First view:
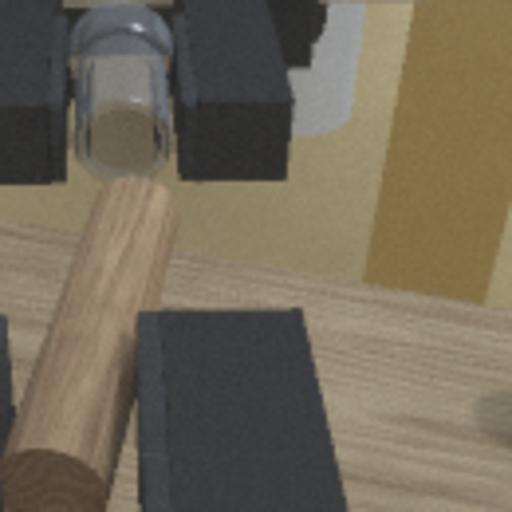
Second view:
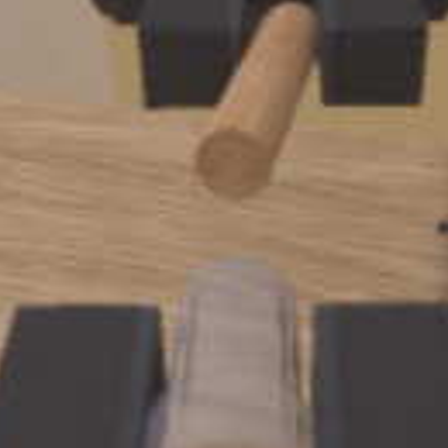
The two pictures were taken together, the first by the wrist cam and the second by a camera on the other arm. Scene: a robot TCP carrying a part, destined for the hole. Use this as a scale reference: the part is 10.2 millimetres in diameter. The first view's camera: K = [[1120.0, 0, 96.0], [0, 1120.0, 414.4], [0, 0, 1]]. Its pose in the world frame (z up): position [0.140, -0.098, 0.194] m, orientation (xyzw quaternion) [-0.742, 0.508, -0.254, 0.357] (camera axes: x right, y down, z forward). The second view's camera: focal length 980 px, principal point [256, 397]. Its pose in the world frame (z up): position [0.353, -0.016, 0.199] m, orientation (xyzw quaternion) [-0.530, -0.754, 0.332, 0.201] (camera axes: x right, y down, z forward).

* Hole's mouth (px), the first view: [122, 144]
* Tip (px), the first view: [136, 215]
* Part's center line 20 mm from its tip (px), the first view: [104, 317]
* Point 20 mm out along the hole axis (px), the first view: [125, 222]
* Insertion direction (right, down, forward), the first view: [0.00, -0.66, 0.75]
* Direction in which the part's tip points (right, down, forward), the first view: [0.19, -0.66, 0.73]
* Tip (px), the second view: [232, 164]
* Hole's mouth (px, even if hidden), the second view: [238, 306]
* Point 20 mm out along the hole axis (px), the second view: [242, 214]
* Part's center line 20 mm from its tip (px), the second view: [262, 100]
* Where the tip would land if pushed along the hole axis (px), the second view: [226, 275]
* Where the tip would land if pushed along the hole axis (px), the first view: [131, 115]
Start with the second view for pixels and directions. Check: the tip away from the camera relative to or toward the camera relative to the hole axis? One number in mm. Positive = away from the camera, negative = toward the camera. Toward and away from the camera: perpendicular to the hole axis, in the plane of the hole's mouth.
-4.1
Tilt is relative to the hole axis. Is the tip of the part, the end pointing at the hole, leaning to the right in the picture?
No
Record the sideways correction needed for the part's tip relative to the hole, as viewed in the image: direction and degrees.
Right, 11°
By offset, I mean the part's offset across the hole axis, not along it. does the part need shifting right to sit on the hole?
yes
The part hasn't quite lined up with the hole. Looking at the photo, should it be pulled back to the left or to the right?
It should be pulled back to the right.
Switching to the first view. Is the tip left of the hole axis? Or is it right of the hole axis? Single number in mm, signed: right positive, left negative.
1.3
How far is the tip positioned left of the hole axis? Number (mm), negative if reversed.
-1.3
